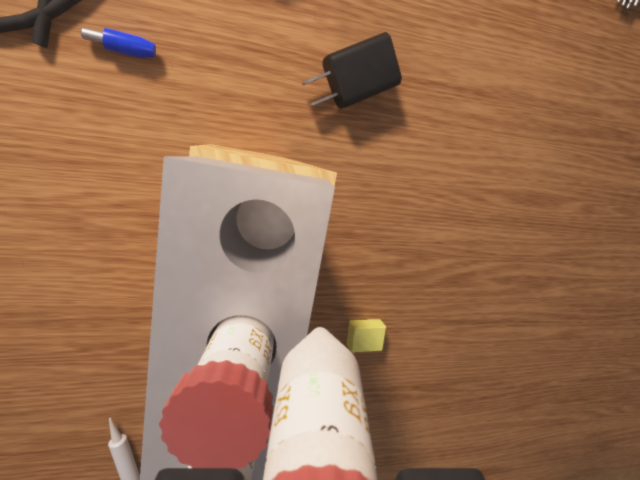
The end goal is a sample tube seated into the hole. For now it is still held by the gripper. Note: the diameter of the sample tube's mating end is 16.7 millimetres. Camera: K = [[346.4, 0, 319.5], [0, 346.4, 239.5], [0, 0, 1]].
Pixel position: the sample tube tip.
[320, 334]

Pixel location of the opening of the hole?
[257, 237]

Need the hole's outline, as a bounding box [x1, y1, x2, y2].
[219, 199, 295, 272]

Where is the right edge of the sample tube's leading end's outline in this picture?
[328, 335]

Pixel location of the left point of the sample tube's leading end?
[312, 333]

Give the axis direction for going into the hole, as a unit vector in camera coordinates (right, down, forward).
[-0.05, -0.24, 0.97]

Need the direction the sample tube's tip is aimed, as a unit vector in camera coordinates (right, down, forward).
[0.00, -0.29, 0.96]

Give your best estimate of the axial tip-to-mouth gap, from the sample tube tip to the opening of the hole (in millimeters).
5.2

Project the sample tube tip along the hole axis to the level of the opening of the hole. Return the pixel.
[319, 324]

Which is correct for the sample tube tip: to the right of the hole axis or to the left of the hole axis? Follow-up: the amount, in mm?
18.5 mm right

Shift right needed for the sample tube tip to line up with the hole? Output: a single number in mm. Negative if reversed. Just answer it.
-18.5

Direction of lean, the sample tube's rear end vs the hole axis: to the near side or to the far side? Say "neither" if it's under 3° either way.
far side

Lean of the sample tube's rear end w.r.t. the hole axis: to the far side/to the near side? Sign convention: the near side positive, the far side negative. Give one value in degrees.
-4

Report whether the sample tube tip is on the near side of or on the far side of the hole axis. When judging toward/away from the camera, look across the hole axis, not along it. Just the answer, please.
far side

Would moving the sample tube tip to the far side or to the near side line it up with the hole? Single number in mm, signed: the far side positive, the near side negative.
-22.4

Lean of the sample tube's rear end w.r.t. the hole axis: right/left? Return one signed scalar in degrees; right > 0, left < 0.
-2

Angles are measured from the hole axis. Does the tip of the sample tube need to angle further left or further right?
Further left
